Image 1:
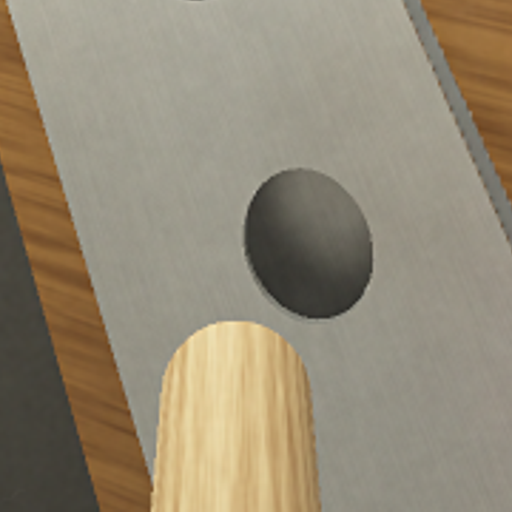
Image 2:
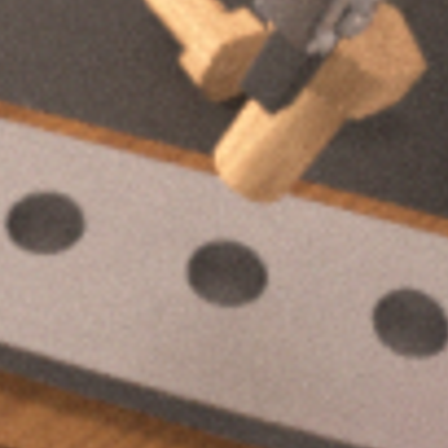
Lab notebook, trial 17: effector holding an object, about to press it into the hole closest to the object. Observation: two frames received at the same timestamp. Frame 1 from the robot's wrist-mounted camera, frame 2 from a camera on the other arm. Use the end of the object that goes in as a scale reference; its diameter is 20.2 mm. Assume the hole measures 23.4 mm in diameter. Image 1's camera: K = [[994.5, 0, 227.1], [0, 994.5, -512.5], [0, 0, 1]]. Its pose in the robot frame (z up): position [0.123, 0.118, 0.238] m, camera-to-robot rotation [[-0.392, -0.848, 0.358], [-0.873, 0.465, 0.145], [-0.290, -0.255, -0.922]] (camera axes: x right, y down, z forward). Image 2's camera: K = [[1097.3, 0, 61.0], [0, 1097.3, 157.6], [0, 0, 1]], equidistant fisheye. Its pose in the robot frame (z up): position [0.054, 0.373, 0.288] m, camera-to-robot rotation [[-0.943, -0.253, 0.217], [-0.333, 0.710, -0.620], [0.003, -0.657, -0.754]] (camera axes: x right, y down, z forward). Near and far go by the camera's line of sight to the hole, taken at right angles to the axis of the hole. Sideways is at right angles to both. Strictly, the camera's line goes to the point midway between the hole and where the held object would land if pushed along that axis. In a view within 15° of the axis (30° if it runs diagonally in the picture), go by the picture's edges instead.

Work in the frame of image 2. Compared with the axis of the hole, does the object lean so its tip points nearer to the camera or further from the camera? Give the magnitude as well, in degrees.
8° nearer
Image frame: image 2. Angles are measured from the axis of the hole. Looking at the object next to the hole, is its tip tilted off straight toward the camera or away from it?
Its tip is tilted off toward the camera.
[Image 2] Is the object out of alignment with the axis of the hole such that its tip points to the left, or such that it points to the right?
Left
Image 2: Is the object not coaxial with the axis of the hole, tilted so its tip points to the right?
No
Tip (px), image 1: (236, 397)
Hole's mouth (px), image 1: (307, 244)
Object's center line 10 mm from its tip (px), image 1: (236, 468)
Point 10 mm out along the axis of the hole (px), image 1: (294, 271)
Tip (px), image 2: (251, 171)
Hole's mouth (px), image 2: (227, 272)
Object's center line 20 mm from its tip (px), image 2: (291, 118)
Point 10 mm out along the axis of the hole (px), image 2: (231, 251)
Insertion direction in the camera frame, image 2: [0.00, 0.66, 0.75]
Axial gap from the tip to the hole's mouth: 44.1 mm
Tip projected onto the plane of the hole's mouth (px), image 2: (229, 274)
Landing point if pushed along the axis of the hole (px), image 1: (307, 249)
